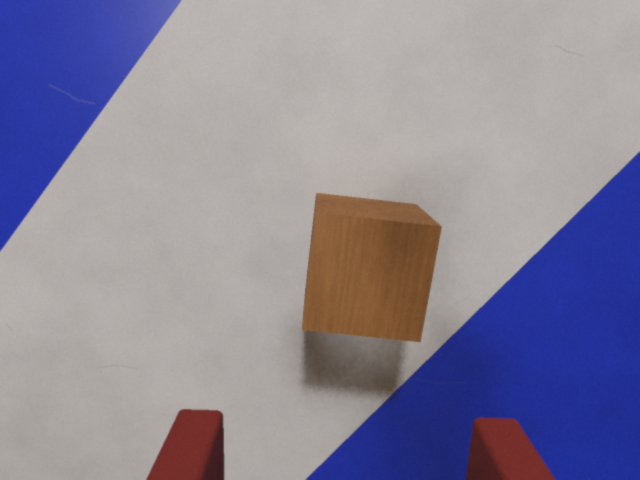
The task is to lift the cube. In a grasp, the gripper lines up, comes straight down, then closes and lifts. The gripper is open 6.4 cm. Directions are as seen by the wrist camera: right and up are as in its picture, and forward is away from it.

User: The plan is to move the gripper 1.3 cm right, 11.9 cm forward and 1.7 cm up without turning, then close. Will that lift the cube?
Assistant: Yes

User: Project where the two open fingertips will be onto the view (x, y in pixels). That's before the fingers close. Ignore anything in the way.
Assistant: [296, 311] and [419, 314]

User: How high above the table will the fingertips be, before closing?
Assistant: 1.9 cm

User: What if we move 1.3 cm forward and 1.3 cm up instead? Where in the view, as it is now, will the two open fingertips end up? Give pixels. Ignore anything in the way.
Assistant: [234, 381] and [452, 387]

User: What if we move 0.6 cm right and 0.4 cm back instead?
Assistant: [247, 451] and [496, 458]
